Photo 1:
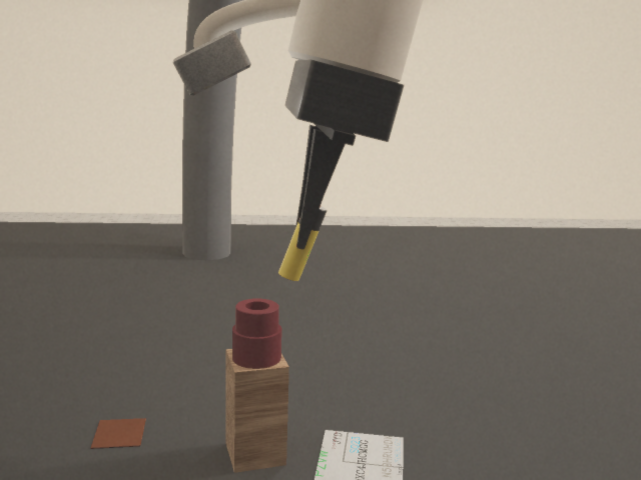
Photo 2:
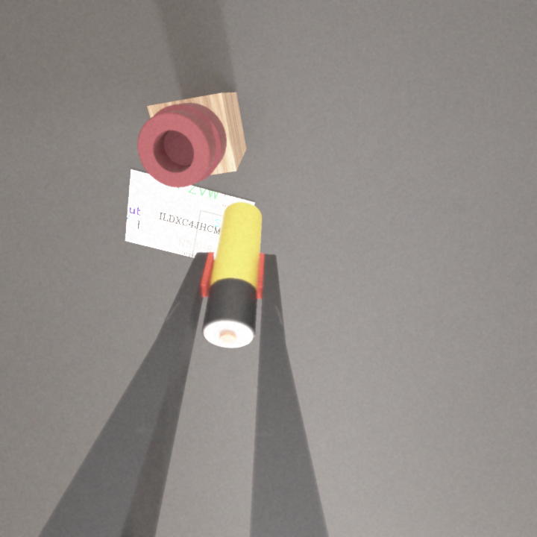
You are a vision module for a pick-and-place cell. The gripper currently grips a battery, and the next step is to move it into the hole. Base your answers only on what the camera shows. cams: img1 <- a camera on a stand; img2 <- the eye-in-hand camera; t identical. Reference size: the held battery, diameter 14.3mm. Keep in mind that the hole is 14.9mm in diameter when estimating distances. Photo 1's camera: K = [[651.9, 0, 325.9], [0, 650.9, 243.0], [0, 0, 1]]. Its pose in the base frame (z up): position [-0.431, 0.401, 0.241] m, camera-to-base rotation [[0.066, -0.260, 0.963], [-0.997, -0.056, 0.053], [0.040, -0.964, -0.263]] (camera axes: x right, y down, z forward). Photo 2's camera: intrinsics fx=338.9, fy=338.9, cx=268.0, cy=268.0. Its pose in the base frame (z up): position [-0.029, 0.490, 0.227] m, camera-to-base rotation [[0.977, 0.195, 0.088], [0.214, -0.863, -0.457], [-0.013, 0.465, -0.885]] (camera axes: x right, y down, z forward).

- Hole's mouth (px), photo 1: (257, 305)
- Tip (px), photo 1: (288, 276)
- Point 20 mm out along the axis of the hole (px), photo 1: (257, 274)
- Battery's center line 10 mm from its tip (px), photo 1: (294, 262)
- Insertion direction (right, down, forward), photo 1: [-0.04, 0.96, 0.26]
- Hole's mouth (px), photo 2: (173, 152)
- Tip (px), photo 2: (242, 217)
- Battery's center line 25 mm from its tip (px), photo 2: (236, 266)
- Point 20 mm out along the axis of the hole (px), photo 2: (156, 162)
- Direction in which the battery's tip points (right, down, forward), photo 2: [0.02, -0.73, 0.68]
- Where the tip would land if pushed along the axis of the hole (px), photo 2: (244, 208)
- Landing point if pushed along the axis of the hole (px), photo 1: (288, 291)
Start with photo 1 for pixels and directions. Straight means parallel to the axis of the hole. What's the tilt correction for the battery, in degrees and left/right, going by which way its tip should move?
20° right
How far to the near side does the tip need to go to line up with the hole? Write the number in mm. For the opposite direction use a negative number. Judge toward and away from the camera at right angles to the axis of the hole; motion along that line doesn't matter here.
26.8
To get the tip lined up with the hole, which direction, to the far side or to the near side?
Near side
